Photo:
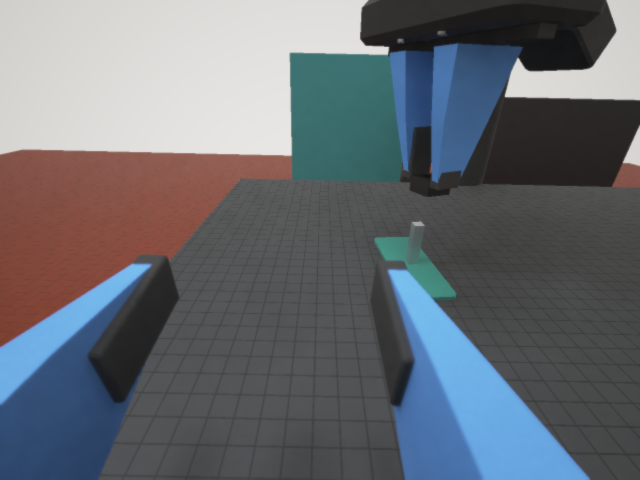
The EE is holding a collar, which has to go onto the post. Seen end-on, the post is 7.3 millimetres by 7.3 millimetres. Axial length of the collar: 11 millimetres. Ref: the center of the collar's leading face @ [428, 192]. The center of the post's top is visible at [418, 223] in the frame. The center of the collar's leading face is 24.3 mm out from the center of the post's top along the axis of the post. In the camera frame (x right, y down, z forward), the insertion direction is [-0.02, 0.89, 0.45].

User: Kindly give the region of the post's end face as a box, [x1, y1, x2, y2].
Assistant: [411, 221, 425, 225]
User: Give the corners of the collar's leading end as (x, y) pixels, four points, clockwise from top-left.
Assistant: [408, 190], [430, 187], [450, 194], [427, 197]
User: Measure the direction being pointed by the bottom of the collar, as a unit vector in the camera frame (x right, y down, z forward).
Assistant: [-0.01, 0.92, 0.40]
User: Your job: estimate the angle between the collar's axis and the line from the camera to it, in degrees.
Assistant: 76.1°
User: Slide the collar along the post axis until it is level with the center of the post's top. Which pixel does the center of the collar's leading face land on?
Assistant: [422, 224]
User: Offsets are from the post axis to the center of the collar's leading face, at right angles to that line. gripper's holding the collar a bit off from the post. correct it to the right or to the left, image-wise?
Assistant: to the left
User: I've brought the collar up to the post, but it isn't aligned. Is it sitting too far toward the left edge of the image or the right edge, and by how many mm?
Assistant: The right edge, 3.4 mm
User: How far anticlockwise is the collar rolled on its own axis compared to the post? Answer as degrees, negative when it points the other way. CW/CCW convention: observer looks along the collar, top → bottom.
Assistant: 17.1
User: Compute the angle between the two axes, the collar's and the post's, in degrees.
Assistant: 3.0°
